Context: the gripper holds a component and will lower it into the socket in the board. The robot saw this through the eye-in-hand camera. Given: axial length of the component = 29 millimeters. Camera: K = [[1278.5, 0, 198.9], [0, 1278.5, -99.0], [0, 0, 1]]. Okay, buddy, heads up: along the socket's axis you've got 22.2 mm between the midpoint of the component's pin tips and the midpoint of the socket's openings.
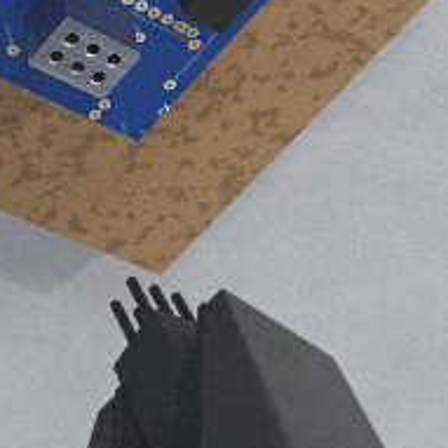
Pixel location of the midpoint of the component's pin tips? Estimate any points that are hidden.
(145,300)
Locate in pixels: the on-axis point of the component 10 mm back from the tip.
(188,379)
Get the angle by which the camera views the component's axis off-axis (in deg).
45°
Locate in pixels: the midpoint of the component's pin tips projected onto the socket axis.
(114,228)
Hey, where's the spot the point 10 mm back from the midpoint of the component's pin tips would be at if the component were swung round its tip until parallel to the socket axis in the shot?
(164,397)
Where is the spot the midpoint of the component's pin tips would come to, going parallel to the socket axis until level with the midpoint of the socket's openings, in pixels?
(113,127)
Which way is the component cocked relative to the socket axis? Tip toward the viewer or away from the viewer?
away
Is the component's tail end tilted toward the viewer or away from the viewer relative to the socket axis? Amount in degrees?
toward, 7°
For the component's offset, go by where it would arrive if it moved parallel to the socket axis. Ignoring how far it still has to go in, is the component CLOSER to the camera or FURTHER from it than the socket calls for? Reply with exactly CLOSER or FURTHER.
FURTHER
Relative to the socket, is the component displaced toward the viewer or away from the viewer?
Away from the viewer
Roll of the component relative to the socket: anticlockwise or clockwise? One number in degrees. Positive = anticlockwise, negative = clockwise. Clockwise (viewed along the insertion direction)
0
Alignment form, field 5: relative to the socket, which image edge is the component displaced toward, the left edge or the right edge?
Right edge
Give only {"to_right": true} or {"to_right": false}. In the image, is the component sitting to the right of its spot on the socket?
{"to_right": true}
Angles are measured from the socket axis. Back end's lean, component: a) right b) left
a
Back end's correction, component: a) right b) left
b
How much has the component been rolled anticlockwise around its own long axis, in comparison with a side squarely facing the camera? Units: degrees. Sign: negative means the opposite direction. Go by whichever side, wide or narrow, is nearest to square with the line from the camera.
33
